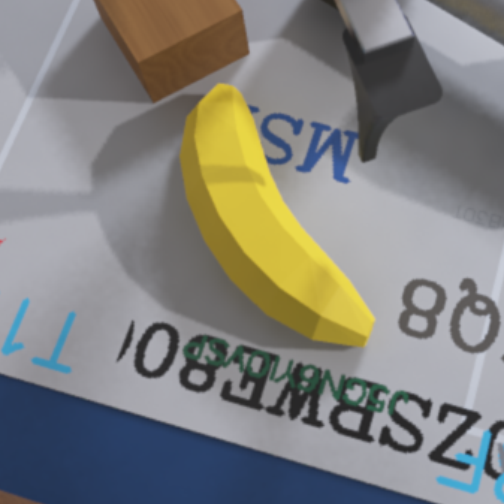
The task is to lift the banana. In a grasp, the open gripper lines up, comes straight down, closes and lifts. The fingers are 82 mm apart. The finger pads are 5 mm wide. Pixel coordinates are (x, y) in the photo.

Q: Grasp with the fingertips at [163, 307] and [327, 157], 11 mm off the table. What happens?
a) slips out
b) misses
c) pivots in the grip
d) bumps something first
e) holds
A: e
